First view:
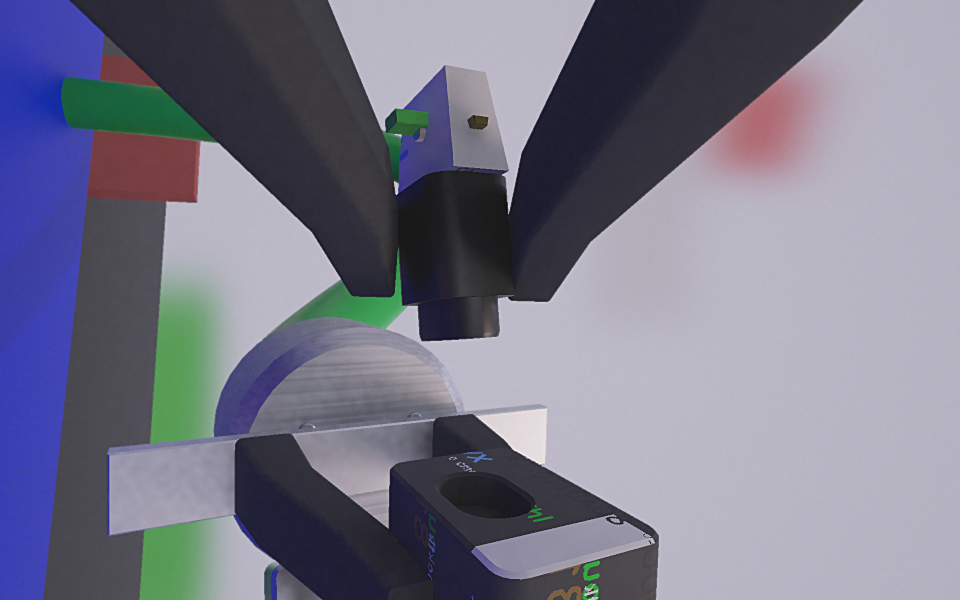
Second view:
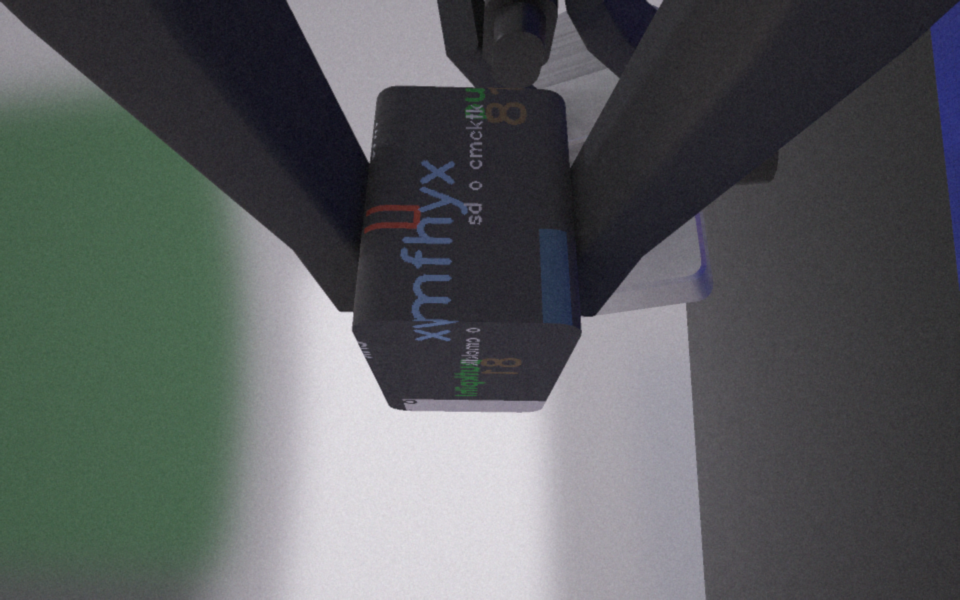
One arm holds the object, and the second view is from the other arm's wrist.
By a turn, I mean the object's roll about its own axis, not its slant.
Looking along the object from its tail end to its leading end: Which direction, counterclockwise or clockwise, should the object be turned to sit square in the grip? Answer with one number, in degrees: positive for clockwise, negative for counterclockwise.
26

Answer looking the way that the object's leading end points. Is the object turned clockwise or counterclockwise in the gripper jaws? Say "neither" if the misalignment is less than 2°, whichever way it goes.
counterclockwise
